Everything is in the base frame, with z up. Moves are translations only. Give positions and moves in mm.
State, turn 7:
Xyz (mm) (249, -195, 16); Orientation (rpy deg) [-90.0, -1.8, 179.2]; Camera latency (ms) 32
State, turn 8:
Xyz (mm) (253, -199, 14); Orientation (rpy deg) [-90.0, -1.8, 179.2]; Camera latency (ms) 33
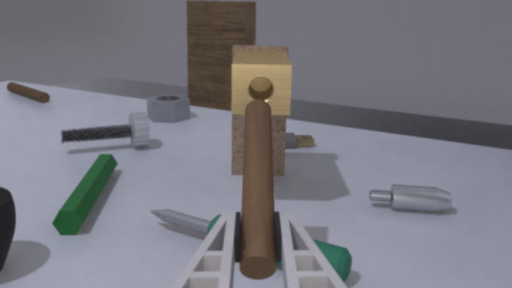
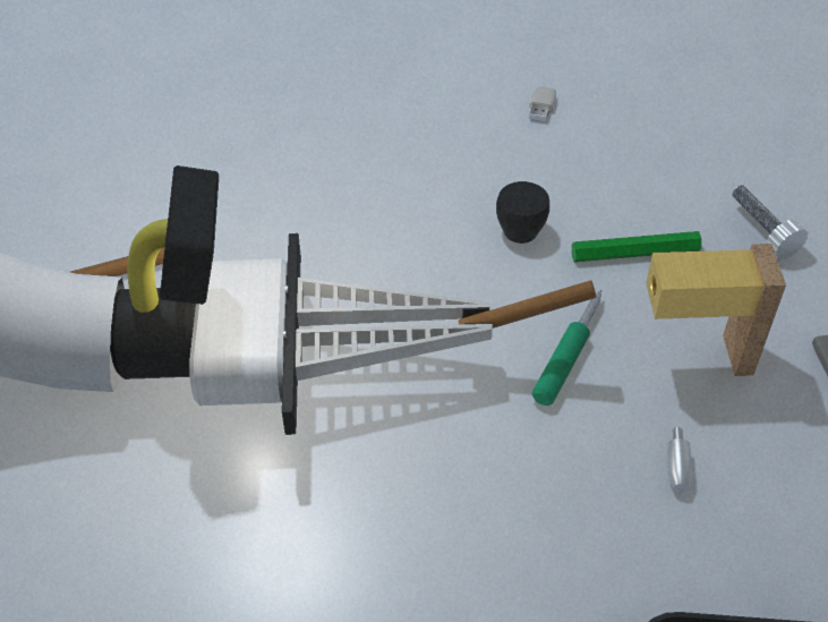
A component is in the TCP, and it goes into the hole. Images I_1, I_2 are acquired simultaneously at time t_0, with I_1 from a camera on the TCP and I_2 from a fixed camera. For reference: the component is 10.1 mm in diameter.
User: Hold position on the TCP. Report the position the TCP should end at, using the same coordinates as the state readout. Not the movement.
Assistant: (253, -199, 14)
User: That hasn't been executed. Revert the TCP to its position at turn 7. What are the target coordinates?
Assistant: (249, -195, 16)
